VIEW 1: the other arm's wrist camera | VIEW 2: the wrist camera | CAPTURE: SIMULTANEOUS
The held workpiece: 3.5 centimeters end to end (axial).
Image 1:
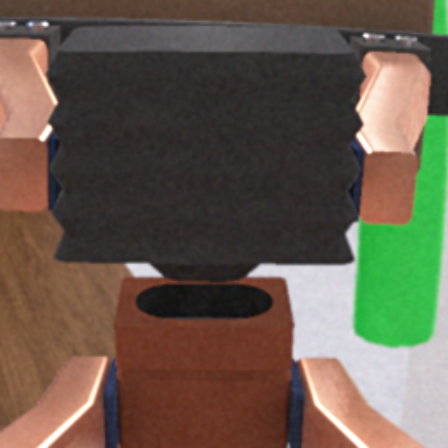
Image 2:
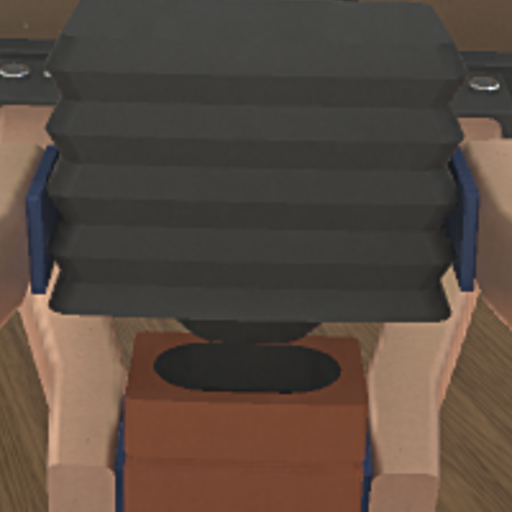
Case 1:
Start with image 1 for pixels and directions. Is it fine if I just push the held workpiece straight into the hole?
Yes. It's lined up and straight, so push it straight in.
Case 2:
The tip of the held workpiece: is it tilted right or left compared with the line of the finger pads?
right
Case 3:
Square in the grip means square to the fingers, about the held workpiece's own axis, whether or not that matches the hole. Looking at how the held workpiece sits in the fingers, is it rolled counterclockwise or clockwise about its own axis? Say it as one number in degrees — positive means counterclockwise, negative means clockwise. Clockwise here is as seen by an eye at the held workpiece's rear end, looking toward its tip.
0
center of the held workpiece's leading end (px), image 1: (204, 271)
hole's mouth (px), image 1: (204, 300)
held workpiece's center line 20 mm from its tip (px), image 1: (205, 141)
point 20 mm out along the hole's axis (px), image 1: (204, 173)
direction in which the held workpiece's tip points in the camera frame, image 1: [0.00, 0.93, 0.38]
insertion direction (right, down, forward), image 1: [0.01, 0.93, 0.38]
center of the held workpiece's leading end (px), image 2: (248, 327)
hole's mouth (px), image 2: (247, 367)
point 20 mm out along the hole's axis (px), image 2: (253, 198)
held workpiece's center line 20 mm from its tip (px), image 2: (253, 155)
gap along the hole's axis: 4.9 mm
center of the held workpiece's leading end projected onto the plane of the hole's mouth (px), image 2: (247, 367)
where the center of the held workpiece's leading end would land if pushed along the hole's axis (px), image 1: (204, 300)
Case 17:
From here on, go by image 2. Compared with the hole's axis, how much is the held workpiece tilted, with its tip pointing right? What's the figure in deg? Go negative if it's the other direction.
0
